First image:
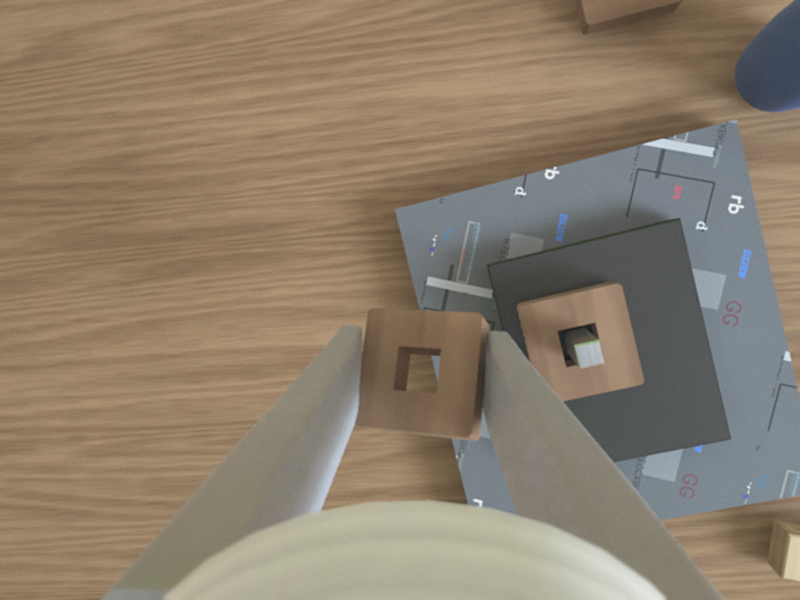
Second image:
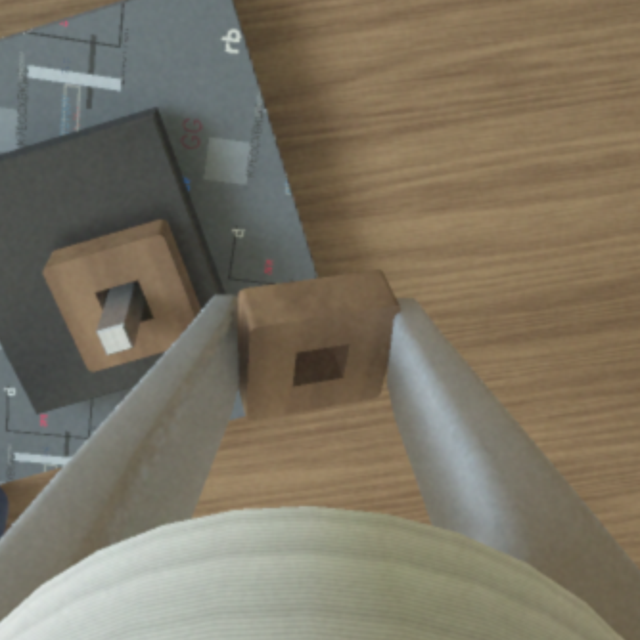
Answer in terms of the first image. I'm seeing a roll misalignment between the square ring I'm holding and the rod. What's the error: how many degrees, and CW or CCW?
17° CW
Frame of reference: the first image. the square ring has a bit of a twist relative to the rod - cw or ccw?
cw
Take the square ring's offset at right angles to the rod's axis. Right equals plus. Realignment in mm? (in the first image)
43 mm
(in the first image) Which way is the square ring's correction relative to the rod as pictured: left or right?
Right
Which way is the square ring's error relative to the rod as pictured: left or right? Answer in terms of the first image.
Left
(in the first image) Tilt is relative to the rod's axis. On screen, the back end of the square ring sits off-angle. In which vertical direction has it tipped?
Up
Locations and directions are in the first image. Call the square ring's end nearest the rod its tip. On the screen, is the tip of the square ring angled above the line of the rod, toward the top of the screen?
No
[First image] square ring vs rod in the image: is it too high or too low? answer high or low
low
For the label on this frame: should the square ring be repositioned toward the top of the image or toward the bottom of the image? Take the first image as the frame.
Top
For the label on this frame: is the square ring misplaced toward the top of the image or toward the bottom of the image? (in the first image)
Bottom
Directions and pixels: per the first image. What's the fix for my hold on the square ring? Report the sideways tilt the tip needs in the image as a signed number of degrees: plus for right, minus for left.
-11°
